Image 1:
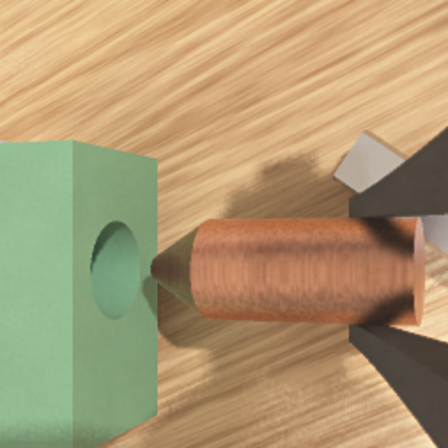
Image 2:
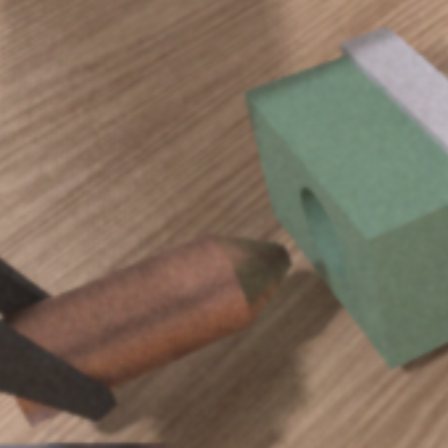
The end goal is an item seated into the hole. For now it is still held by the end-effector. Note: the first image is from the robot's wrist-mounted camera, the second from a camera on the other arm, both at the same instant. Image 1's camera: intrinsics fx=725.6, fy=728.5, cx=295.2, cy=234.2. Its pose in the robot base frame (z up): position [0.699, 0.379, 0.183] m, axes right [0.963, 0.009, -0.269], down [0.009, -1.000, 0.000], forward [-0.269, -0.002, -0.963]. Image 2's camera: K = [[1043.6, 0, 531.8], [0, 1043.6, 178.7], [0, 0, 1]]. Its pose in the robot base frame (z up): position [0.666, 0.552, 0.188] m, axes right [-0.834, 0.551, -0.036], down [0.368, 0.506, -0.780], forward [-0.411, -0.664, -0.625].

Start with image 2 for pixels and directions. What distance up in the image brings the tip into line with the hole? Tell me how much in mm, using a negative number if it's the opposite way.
1
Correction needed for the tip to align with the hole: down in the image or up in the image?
up
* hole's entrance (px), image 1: [116, 270]
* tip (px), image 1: [156, 268]
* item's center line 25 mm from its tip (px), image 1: [256, 269]
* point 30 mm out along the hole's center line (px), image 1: [235, 271]
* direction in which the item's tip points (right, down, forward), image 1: [-0.96, 0.00, 0.27]
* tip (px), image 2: [286, 254]
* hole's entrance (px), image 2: [323, 233]
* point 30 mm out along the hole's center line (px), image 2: [199, 286]
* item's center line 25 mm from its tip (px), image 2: [181, 300]
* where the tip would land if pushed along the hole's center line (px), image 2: [324, 238]
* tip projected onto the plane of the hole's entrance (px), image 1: [119, 268]
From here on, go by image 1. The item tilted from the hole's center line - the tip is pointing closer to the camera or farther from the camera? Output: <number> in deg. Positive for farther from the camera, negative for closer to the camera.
0
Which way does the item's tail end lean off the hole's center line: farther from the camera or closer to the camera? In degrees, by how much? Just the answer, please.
0°
